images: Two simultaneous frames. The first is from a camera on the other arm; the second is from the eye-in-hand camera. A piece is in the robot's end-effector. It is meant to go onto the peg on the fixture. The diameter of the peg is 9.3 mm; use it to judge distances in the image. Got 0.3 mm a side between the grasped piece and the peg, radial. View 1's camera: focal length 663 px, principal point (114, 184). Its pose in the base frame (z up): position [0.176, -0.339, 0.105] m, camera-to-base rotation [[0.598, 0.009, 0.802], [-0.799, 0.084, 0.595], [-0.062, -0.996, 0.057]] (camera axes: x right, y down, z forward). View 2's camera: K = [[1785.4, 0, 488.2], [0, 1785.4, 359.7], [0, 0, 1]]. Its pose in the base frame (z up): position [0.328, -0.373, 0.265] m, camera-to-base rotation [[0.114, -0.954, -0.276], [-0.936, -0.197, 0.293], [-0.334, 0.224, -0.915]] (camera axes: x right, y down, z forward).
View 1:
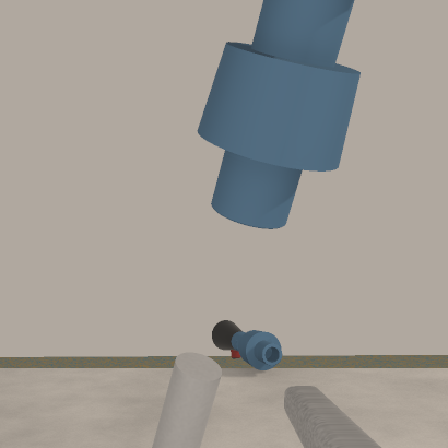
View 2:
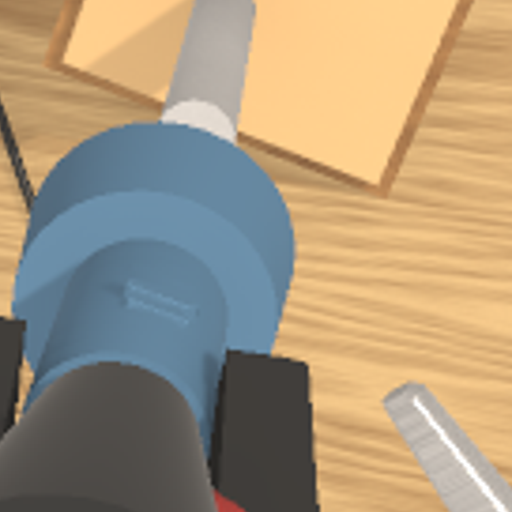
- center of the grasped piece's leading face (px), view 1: (248, 213)
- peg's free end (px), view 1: (198, 366)
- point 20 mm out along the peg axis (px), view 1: (224, 275)
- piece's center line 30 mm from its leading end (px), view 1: (293, 52)
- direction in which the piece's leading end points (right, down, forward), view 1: [-0.20, 0.93, 0.31]
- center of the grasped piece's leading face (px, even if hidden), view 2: (173, 203)
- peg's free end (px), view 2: (195, 138)
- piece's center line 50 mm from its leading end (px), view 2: (118, 421)
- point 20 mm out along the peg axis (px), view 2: (183, 194)
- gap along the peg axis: 31.8 mm
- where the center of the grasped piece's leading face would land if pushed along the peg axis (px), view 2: (195, 112)
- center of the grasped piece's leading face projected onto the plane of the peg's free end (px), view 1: (206, 360)
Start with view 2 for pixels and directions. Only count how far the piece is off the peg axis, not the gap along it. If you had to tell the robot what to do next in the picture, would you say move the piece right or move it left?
I'd say move it right.
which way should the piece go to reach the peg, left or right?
right
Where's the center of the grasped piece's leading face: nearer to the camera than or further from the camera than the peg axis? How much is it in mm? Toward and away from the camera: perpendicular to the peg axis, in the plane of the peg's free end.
nearer, 3.1 mm
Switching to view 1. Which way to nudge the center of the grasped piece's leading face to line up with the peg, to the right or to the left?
left
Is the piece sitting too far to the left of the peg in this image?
No
